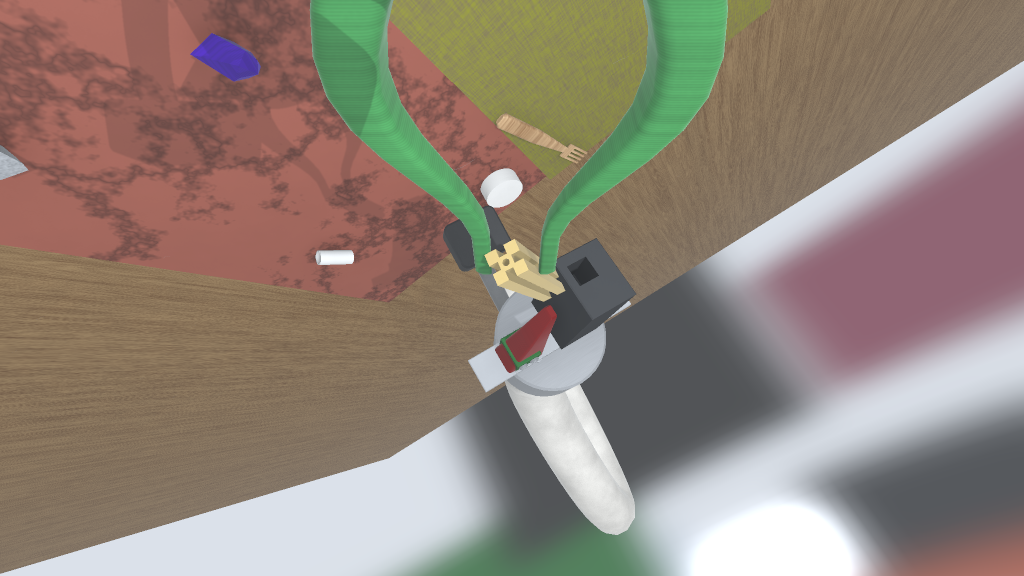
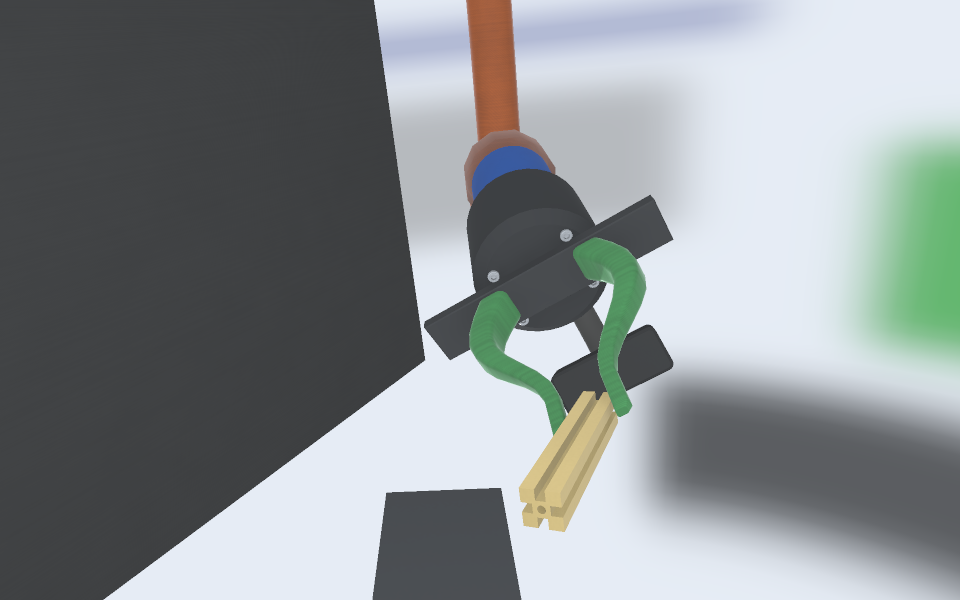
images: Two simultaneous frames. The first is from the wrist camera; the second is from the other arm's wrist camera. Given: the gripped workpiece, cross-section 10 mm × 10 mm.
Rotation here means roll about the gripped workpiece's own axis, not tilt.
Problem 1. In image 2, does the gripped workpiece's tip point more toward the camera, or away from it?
toward

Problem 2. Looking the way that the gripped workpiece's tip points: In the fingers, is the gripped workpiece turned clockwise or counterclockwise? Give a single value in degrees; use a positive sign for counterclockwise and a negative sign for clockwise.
24
